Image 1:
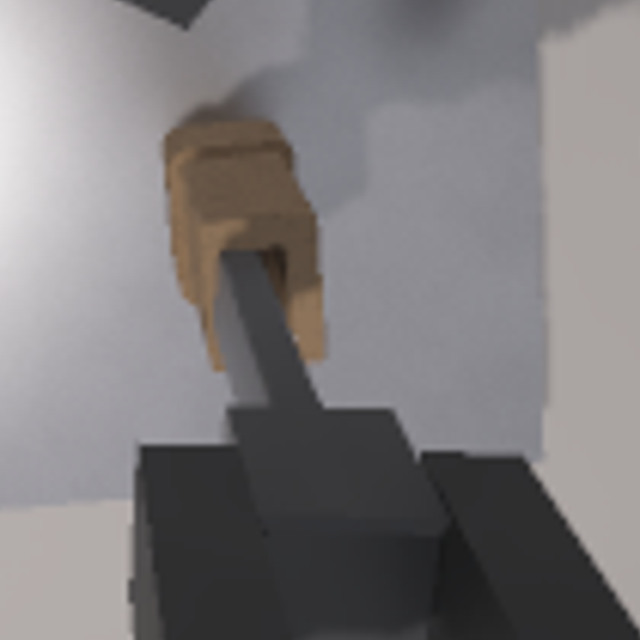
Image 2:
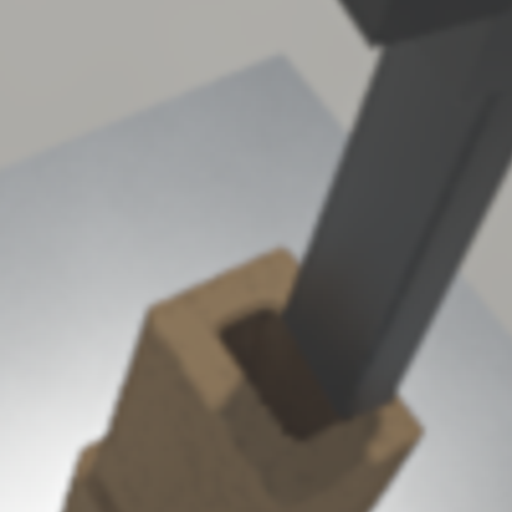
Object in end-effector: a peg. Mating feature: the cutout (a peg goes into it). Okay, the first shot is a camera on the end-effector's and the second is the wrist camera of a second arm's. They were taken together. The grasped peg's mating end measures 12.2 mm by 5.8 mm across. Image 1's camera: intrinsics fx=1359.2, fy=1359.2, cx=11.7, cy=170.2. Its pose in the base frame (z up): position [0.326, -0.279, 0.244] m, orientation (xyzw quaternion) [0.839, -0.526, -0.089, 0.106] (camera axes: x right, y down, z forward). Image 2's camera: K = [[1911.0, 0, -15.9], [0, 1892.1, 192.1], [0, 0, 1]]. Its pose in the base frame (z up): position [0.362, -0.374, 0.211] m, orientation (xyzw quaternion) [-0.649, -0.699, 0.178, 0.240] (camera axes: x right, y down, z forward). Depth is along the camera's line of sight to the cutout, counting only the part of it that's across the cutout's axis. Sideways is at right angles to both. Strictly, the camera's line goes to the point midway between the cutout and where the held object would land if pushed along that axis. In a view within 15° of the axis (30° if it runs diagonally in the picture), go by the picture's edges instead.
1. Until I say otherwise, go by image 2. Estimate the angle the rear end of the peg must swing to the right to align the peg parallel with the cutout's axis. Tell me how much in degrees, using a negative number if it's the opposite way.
+2
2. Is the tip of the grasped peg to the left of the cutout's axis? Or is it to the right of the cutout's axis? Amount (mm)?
3.6 mm right
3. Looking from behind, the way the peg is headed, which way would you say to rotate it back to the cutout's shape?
Counterclockwise.
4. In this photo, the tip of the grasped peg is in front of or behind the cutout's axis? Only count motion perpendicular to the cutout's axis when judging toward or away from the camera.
behind
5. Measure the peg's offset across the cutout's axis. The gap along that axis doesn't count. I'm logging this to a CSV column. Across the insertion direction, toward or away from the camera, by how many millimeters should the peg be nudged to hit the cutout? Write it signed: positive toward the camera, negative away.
2.4
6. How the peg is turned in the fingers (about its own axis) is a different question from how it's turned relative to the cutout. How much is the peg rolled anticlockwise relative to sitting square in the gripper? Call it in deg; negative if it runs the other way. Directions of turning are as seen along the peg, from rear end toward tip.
0
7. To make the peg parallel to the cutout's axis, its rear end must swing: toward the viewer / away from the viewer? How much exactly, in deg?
1° toward
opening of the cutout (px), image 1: (263,294)
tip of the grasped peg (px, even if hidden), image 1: (235,289)
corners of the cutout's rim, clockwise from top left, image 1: (236,253), (284,248), (291,335), (243,339)
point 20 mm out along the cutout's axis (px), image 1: (286,351)
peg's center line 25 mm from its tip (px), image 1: (263,370)
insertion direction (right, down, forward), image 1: [0.04, -0.27, 0.96]
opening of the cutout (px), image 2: (284,369)
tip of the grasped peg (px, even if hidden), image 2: (335,359)
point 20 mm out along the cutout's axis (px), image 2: (342,251)
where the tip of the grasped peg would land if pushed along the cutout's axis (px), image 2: (331,367)
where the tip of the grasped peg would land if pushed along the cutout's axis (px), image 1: (234,285)
